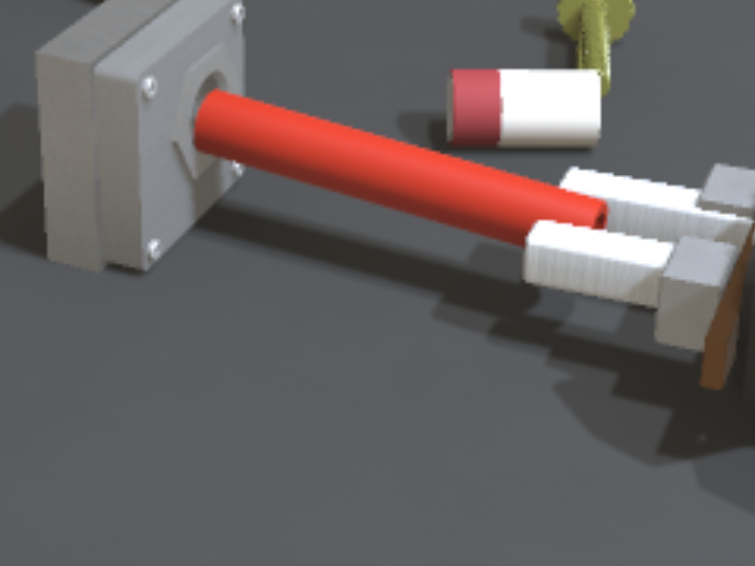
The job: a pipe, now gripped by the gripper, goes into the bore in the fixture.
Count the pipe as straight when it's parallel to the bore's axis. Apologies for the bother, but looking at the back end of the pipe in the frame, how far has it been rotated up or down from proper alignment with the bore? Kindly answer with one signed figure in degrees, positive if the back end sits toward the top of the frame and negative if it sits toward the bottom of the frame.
-3.2°

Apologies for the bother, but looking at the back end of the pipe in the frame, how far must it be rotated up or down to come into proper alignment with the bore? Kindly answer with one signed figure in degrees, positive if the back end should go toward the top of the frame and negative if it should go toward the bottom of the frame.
+3.2°

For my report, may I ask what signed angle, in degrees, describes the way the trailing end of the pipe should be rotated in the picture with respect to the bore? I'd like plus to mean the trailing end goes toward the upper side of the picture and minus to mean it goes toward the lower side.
+3.2°

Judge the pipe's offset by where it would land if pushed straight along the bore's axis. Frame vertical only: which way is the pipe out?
Toward the bottom

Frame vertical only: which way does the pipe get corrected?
Toward the top
